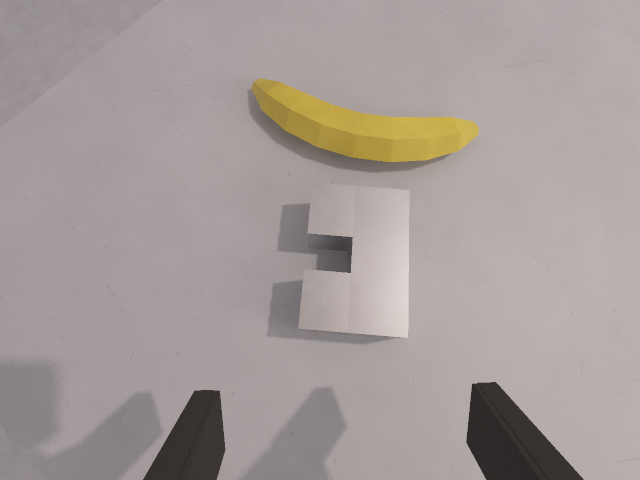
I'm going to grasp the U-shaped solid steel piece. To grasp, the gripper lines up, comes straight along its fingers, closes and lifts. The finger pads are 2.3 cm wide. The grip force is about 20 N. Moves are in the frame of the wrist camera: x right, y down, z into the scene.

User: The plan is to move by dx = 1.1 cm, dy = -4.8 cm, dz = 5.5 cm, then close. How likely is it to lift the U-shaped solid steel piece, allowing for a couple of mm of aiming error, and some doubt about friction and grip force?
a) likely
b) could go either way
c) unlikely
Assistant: b

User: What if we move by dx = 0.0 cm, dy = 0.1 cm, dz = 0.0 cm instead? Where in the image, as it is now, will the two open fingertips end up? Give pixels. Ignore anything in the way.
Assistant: (223, 422) and (468, 414)

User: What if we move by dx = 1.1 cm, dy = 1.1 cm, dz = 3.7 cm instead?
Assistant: (272, 401) and (458, 396)

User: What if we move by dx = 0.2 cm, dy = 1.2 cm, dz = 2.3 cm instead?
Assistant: (244, 419) and (449, 413)

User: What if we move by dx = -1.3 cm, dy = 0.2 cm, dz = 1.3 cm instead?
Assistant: (196, 406) and (417, 400)
